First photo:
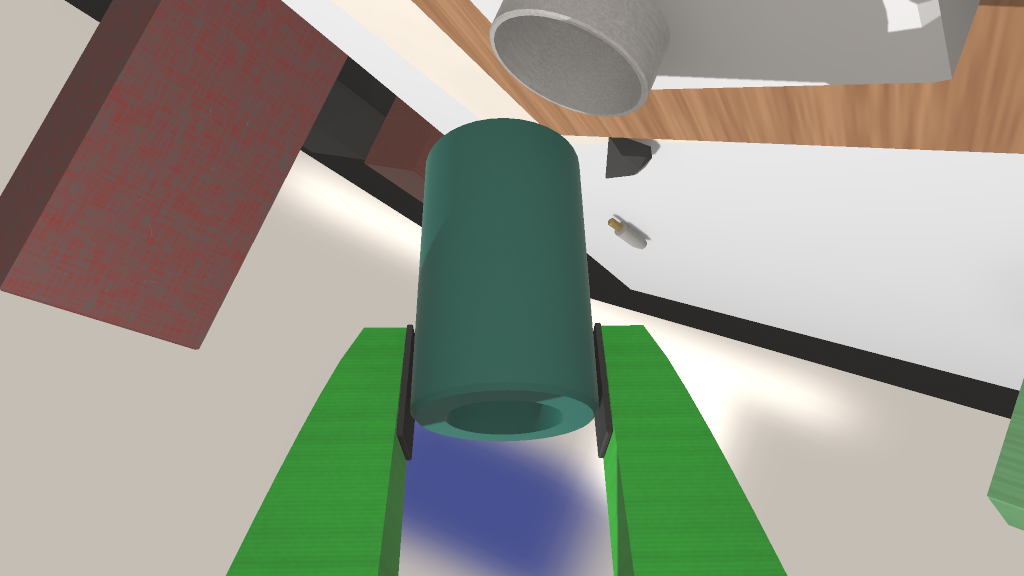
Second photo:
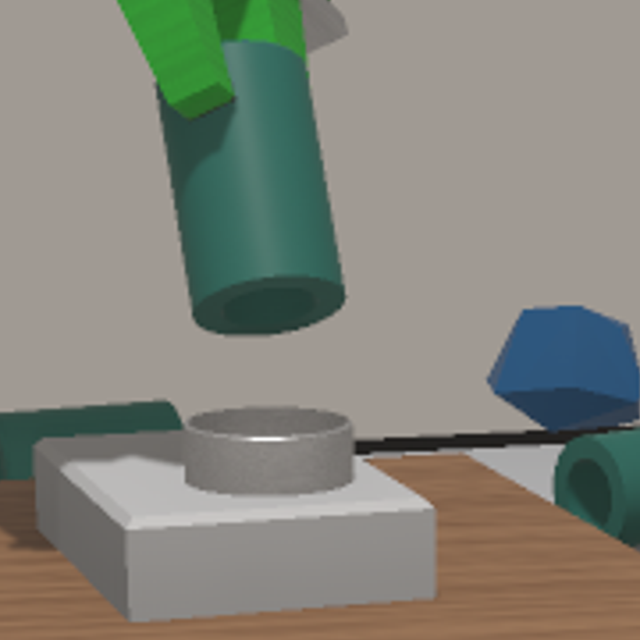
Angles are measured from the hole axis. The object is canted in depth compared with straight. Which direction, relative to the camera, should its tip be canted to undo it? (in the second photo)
Away from the camera
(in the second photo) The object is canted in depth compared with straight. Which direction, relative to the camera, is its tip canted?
Toward the camera
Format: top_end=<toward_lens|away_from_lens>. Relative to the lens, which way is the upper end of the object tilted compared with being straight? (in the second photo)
top_end=away_from_lens
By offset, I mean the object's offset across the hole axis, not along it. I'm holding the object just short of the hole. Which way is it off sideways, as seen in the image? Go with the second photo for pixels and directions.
Right.
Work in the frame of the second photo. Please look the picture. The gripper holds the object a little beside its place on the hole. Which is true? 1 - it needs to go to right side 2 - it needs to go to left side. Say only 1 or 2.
2
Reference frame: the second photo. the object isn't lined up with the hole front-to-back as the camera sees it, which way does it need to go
back, away from the camera
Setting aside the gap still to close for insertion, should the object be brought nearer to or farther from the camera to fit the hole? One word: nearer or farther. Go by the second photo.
farther
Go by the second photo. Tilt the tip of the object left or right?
Left
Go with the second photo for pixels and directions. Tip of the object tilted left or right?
Right
